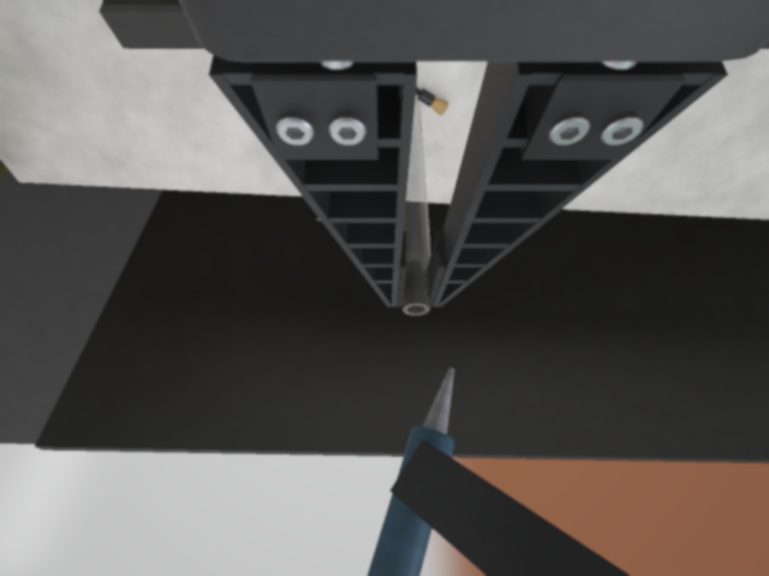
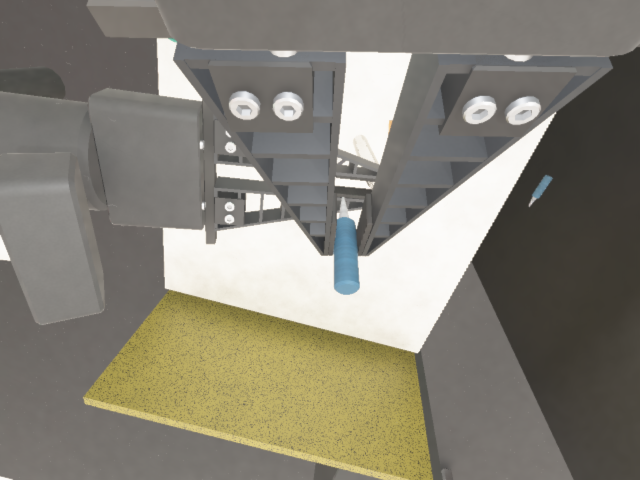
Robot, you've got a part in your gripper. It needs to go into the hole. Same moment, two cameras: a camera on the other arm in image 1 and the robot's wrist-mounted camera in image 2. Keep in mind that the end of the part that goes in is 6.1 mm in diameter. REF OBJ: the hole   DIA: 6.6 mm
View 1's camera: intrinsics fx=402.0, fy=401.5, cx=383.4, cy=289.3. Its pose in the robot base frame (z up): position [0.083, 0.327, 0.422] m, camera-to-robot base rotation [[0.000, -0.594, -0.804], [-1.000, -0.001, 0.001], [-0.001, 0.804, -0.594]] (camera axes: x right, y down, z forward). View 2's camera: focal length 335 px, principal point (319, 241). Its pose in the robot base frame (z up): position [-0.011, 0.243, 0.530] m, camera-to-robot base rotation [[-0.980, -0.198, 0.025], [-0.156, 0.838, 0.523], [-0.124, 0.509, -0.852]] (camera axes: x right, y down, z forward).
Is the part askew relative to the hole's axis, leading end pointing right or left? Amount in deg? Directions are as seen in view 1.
Right, 20 deg
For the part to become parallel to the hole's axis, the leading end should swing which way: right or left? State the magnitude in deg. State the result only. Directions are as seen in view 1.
Left, 20 deg
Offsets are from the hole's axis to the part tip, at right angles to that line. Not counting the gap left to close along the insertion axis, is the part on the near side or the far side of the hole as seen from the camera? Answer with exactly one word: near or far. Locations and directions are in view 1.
near
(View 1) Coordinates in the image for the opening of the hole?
(416, 309)
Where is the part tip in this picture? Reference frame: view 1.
(451, 368)
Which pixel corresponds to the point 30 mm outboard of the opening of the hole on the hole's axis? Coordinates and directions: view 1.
(419, 394)
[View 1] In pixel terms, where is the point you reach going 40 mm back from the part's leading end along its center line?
(403, 538)
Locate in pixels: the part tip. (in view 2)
(343, 198)
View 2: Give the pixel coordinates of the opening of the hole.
(381, 192)
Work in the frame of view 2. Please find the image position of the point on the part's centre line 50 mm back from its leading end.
(346, 284)
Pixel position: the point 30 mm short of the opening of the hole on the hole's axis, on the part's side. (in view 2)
(391, 216)
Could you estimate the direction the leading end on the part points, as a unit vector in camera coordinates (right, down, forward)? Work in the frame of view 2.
[0.01, -0.78, 0.62]
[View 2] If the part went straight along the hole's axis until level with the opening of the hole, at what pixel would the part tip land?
(339, 176)
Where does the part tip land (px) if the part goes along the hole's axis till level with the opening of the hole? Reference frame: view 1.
(443, 270)
